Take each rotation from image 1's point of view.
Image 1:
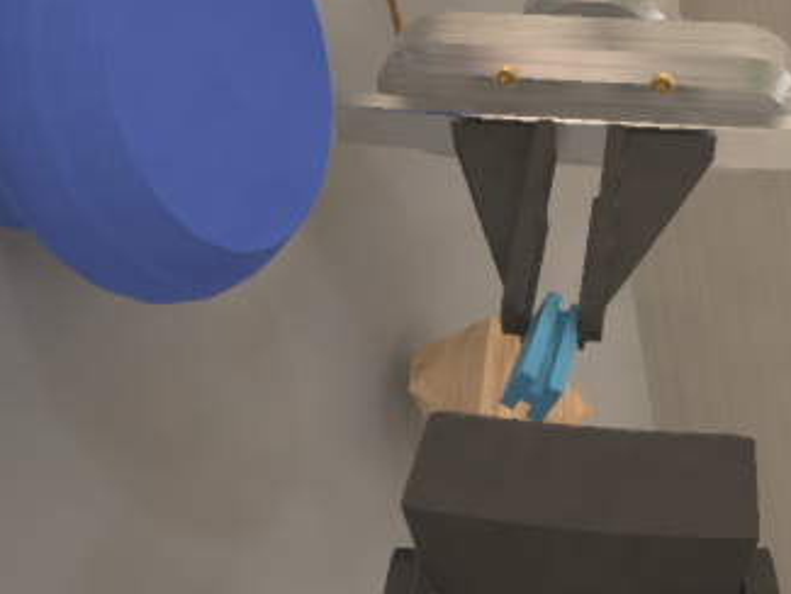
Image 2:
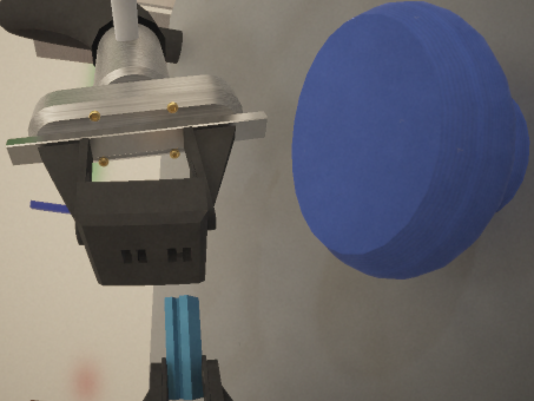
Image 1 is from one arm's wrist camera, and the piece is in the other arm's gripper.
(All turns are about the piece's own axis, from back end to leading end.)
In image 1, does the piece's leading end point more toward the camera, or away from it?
Toward

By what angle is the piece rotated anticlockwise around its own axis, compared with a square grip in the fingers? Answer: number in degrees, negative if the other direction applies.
-29

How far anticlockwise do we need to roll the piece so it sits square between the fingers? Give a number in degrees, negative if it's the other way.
29
